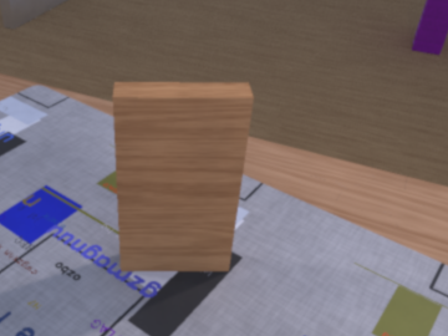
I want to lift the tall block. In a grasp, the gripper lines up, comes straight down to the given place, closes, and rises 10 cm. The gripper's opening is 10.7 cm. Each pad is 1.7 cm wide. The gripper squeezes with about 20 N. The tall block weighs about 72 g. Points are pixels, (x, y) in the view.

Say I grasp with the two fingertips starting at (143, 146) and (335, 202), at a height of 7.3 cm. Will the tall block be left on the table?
Yes.
